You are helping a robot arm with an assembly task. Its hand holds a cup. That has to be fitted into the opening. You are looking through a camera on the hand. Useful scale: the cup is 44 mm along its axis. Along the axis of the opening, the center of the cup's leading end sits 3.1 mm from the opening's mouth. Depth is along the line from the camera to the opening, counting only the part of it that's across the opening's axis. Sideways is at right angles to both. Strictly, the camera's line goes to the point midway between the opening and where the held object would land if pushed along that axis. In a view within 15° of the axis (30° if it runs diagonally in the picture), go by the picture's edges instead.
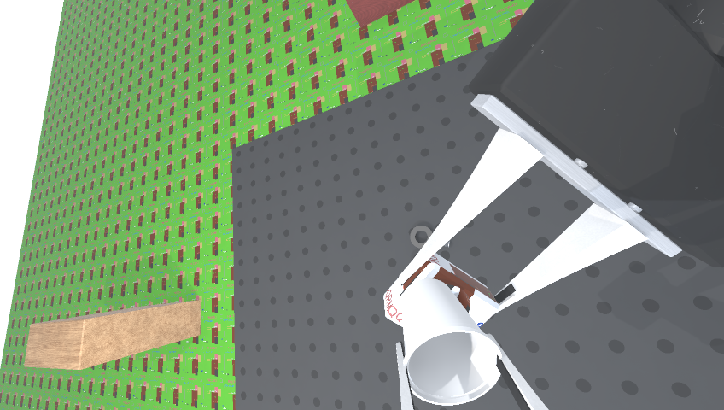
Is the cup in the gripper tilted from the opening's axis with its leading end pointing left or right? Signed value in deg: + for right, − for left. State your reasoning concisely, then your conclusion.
Leading end at (426,300)
30 mm back along its center line: (442,342)
If it were straight, that would be at (440,343)
The difference has a component of 2.4 px right
At about 2.17 px/mm, that's 2.4 / 2.17 = 1.1 mm
Its back end leans asin(1.1 / 30) = 2° that way, so its leading end points left
Final answer: -2
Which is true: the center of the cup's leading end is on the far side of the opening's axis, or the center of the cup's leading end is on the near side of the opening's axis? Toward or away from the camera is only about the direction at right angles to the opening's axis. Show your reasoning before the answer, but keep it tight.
Leading end at (426,300), opening at (443,307)
Gap along the axis ≈ 3.1 mm
Pushed straight in, it lands at (425,297)
Its miss has a component of 14.7 px to the near side
Scale that way ≈ 1.42 px/mm
Offset = 14.7 / 1.42 = 10.4 mm
Final answer: near side
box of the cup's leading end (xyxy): [401, 278, 452, 321]
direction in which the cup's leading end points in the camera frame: [-0.01, -0.31, 0.95]
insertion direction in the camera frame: [0.03, -0.31, 0.95]
